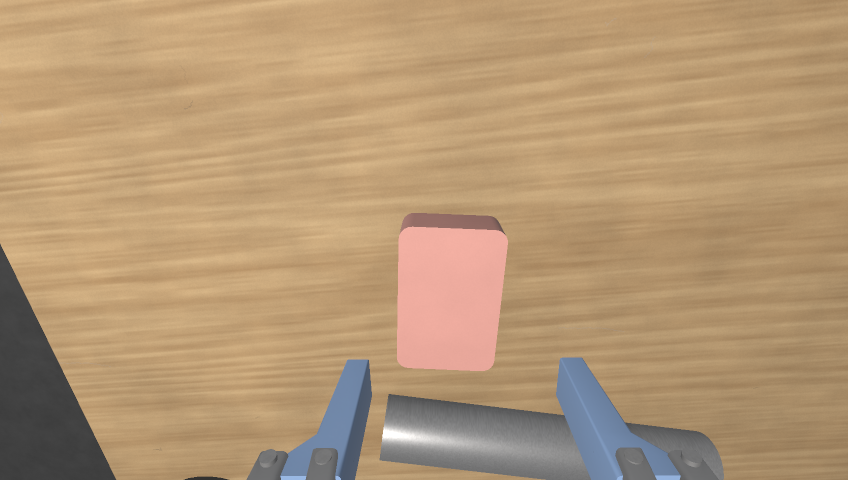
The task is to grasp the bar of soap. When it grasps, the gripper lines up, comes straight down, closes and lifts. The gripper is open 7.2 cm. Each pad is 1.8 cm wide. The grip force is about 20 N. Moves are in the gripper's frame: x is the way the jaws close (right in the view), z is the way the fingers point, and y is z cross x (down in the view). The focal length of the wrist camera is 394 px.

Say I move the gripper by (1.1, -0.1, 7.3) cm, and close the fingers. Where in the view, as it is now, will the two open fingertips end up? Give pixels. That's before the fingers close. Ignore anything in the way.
(409, 288) and (538, 286)

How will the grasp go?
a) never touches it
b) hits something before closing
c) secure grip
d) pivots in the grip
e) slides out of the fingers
b

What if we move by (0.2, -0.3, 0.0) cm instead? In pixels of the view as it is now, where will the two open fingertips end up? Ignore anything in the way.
(374, 372) and (563, 370)

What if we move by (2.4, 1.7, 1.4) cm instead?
(433, 388) and (601, 387)
